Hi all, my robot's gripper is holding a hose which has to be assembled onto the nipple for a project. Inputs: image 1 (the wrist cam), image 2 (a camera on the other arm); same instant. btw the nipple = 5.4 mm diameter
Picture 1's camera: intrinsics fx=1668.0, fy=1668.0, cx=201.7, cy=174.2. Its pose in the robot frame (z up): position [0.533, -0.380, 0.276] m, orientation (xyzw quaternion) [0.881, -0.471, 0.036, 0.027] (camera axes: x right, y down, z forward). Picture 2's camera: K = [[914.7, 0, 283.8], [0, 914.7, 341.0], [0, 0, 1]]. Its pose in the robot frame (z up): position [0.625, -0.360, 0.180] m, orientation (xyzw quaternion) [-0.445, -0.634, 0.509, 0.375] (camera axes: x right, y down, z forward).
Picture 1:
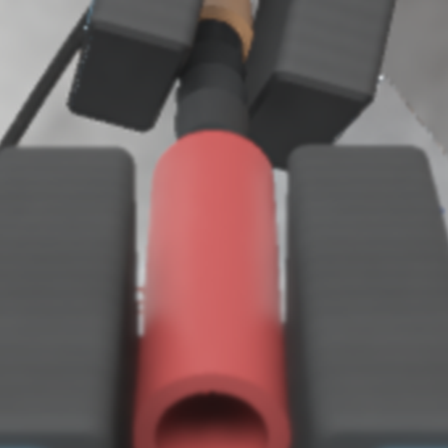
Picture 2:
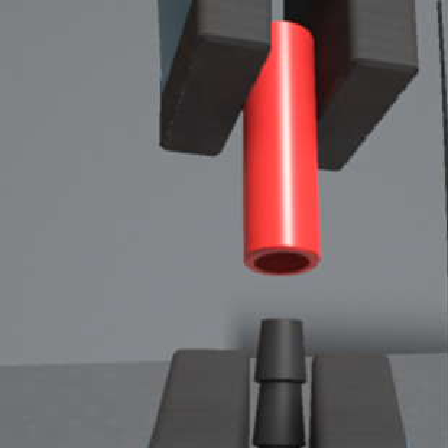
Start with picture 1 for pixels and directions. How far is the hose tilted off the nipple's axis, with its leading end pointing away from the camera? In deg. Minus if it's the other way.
-9
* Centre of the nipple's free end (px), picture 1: (211, 151)
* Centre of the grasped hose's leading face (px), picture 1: (213, 184)
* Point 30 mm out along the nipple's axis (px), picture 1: (212, 345)
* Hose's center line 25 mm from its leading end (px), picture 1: (211, 423)
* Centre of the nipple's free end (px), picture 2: (281, 321)
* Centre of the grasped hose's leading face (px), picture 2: (282, 263)
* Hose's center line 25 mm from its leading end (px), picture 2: (278, 52)
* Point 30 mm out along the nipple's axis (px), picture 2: (288, 42)
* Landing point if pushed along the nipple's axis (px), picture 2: (280, 321)
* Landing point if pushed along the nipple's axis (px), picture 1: (213, 152)
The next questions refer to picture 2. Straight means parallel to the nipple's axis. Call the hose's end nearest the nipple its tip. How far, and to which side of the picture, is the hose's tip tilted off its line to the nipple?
2° to the right
